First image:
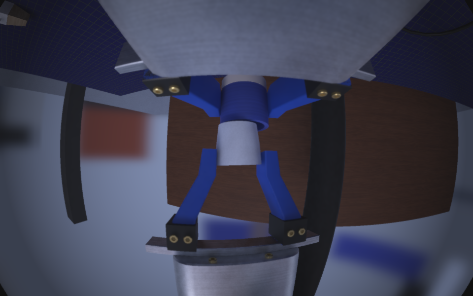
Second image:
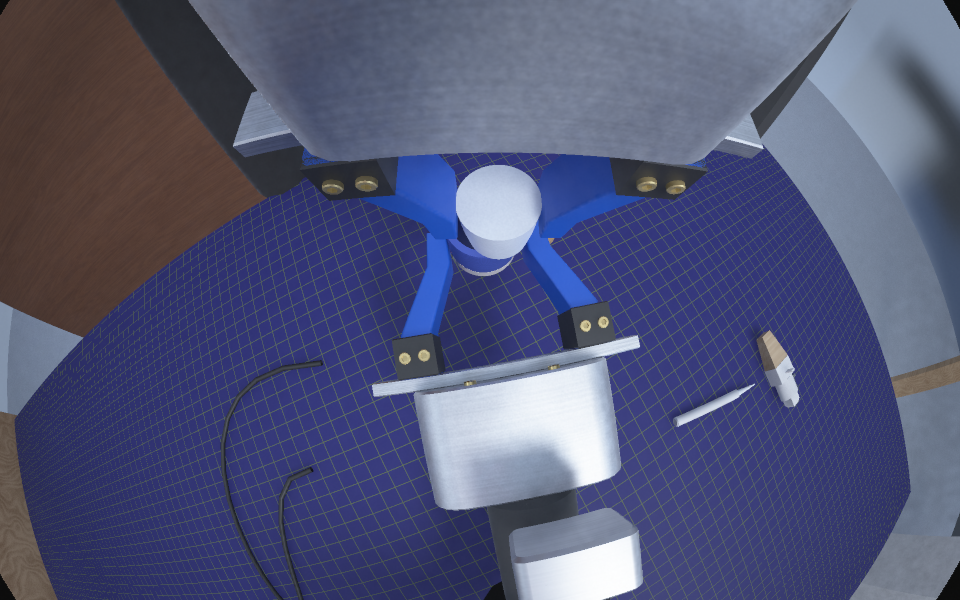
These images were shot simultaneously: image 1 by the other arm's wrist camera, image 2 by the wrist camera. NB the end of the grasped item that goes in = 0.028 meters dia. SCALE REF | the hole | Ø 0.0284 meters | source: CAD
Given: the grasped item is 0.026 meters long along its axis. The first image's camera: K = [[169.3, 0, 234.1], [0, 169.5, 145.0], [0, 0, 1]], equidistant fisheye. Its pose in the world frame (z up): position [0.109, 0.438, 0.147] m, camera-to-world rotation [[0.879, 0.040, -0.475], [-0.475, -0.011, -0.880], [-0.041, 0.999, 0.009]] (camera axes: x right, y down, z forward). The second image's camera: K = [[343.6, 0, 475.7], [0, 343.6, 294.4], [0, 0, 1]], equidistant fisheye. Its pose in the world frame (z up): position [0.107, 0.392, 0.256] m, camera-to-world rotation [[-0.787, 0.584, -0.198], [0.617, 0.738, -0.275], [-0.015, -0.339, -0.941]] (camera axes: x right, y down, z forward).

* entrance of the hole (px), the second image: (483, 218)
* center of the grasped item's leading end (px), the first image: (237, 125)
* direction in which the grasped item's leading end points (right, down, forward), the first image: [-0.02, -0.99, 0.10]
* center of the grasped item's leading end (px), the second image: (498, 230)
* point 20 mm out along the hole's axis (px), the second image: (483, 198)
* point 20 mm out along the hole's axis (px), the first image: (244, 155)
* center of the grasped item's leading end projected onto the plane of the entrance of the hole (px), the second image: (498, 231)
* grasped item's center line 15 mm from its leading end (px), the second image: (498, 214)
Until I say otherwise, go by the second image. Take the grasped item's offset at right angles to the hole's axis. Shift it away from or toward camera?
Away
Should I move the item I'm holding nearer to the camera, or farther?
I should move it farther.
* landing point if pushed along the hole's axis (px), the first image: (237, 123)
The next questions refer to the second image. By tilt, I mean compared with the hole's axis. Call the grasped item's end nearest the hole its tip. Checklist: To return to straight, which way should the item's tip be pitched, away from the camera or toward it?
The tip should be pitched 3° away from the camera.
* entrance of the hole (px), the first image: (244, 126)
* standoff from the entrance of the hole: 1 mm
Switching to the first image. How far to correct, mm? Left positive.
-5 mm
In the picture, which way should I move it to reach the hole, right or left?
right
